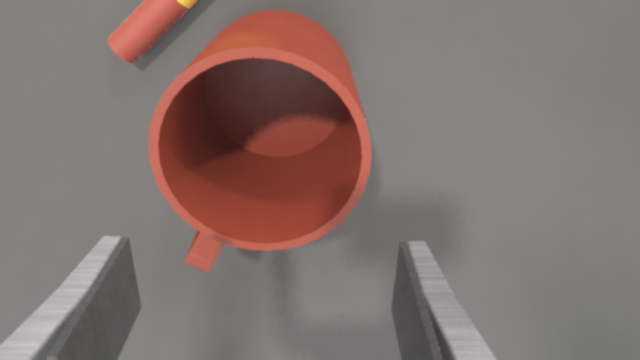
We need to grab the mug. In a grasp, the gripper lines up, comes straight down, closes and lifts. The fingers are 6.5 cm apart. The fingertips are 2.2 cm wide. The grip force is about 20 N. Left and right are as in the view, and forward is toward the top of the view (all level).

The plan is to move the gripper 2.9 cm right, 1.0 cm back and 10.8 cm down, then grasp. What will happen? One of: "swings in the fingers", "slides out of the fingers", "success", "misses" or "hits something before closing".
success

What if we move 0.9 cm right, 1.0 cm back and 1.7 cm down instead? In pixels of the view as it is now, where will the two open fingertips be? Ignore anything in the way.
[191, 265] and [414, 268]

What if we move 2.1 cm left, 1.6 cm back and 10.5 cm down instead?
[170, 158] and [312, 161]

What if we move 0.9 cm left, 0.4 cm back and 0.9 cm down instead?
[116, 265] and [357, 268]

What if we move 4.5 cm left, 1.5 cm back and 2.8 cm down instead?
[31, 256] and [237, 259]

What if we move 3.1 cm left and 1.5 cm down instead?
[41, 239] and [276, 243]

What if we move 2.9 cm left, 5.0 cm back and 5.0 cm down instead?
[123, 297] and [291, 299]

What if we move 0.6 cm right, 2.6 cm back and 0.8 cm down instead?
[182, 327] and [405, 329]

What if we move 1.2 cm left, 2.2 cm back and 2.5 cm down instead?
[136, 279] and [341, 282]
